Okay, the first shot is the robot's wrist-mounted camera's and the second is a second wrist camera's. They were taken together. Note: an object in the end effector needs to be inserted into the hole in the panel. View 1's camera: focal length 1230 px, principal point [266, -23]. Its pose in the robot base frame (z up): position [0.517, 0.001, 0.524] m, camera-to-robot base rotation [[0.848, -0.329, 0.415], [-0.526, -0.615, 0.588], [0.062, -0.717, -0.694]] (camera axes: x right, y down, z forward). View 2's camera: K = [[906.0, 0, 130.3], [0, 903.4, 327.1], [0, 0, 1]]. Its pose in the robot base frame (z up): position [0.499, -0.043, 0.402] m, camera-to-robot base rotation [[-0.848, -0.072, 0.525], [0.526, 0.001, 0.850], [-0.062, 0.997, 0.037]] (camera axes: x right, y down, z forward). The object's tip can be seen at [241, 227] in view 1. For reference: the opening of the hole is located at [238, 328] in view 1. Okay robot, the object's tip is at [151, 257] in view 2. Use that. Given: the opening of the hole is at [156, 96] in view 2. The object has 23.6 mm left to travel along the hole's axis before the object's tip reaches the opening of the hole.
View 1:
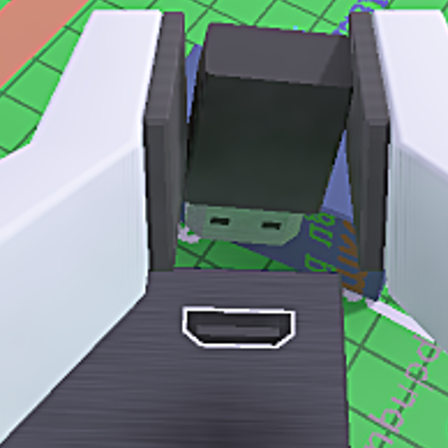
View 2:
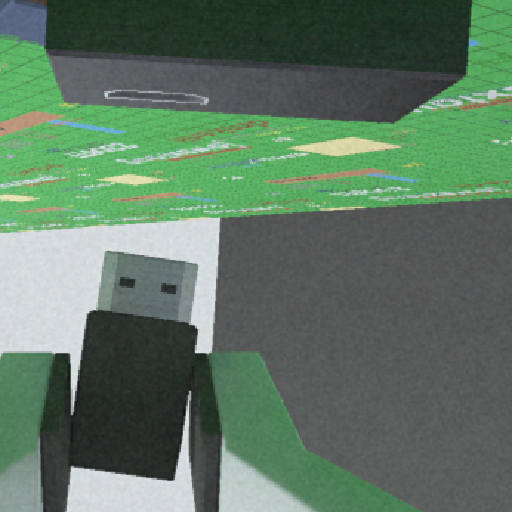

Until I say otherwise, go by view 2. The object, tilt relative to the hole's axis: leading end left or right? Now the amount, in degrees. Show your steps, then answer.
Leading end at [151, 257]
30 mm back along its center line: [122, 456]
If it were straight, that would be at [139, 458]
The difference has a component of 16.4 px left
At about 6.72 px/mm, that's 16.4 / 6.72 = 2.4 mm
Its rear end leans asin(2.4 / 30) = 5° that way, so its leading end points right
So: right, 5°
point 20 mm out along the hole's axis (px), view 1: [246, 244]
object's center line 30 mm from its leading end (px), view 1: [277, 65]
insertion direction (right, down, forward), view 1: [-0.06, 0.72, 0.69]
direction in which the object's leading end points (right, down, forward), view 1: [-0.14, 0.71, 0.69]
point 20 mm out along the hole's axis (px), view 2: [148, 232]
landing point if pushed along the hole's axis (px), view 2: [161, 96]
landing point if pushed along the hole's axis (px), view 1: [233, 328]
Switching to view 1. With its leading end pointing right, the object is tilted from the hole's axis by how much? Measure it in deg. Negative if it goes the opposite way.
-5
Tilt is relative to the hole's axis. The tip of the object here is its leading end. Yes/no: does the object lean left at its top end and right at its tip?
no
